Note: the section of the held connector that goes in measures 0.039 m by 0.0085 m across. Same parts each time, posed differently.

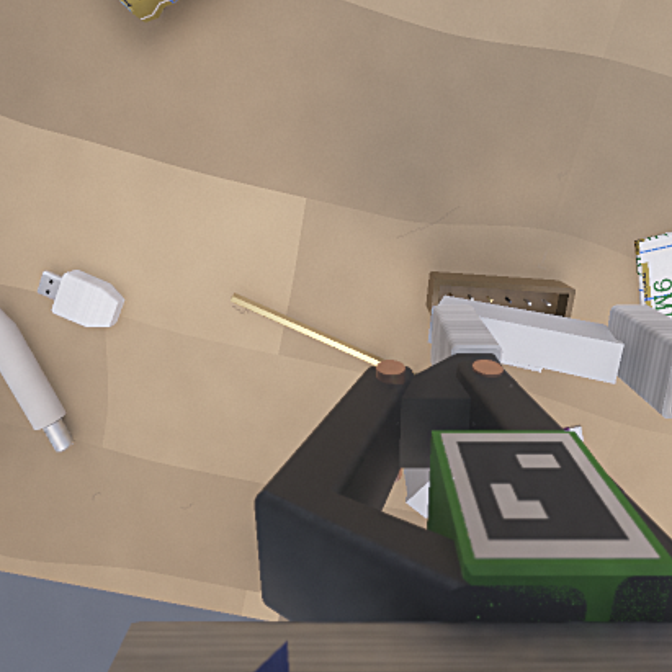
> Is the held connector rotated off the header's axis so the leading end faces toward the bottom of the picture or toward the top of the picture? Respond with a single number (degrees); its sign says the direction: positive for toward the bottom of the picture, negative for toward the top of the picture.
3
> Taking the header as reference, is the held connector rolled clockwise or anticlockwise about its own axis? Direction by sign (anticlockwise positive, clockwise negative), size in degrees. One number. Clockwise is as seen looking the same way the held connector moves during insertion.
-1
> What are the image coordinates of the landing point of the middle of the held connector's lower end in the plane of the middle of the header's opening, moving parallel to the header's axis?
[495, 302]

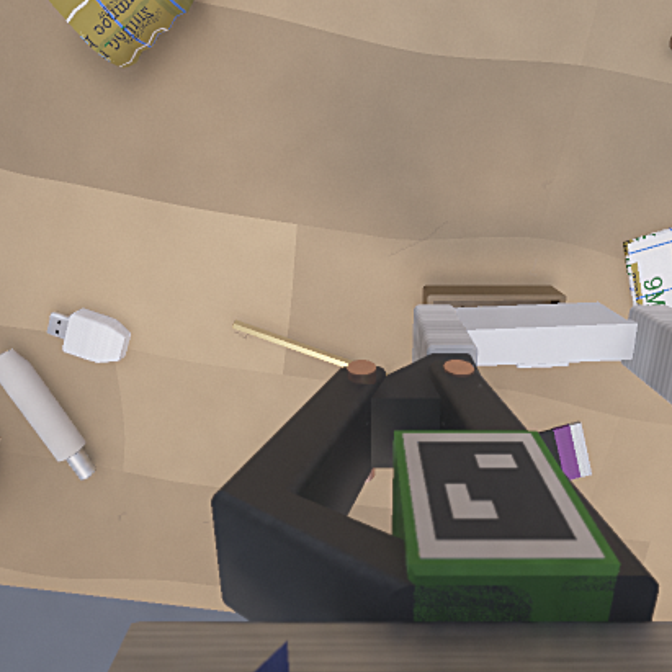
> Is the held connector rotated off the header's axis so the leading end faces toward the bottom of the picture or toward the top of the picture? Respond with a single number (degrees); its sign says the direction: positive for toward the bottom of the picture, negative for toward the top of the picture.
0
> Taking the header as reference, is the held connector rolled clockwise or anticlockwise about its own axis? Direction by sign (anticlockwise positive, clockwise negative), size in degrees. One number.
3
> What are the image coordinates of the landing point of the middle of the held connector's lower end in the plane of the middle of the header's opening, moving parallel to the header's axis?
[497, 295]
